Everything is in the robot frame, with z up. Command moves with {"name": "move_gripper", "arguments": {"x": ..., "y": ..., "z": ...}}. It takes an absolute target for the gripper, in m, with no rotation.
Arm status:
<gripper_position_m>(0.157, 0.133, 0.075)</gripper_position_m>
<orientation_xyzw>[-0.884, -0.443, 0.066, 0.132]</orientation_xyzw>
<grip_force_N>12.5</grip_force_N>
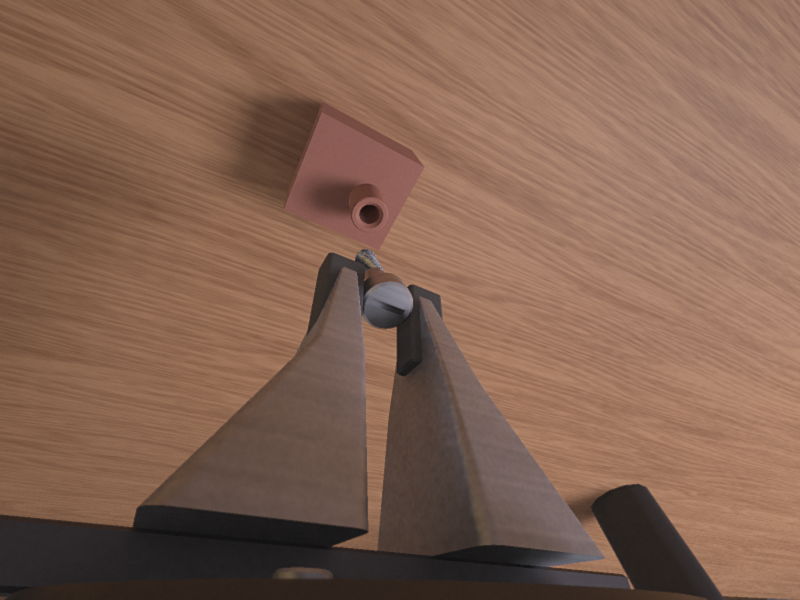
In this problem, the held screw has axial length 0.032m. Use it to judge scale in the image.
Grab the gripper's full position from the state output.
(0.157, 0.133, 0.075)
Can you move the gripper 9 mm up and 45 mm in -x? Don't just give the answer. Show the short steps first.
Now at (0.157, 0.133, 0.075)
Move by (-0.045, 0.000, 0.009)
x: 0.157 - 0.045 = 0.112
y: 0.133 + 0.000 = 0.133
z: 0.075 + 0.009 = 0.084
Answer: {"name": "move_gripper", "arguments": {"x": 0.112, "y": 0.133, "z": 0.084}}
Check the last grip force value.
12.5 N
